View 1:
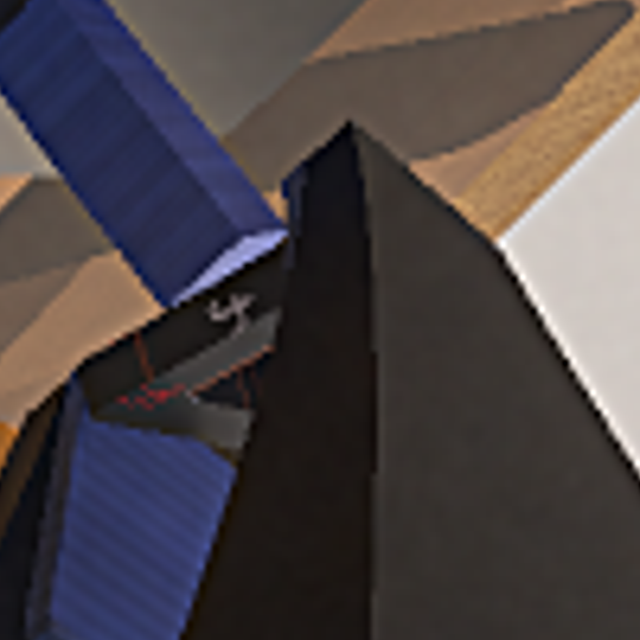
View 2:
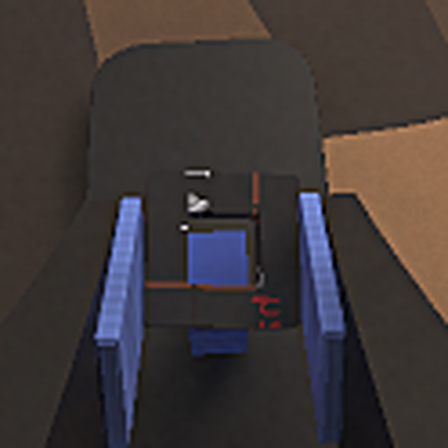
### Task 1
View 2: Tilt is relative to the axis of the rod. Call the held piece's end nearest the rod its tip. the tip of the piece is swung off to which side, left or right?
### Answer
left
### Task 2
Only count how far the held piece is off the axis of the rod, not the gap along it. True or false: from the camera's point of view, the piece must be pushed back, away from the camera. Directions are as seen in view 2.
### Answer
True
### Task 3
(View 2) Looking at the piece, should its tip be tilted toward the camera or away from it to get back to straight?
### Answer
toward
